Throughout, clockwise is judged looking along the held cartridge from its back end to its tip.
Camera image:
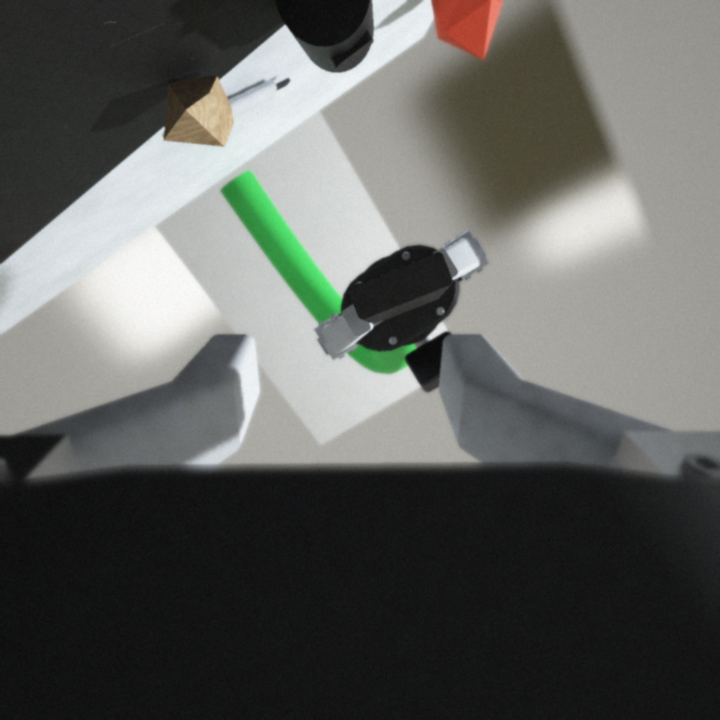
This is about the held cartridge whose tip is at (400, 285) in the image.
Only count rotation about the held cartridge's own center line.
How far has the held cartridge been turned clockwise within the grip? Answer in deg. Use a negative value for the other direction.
-11
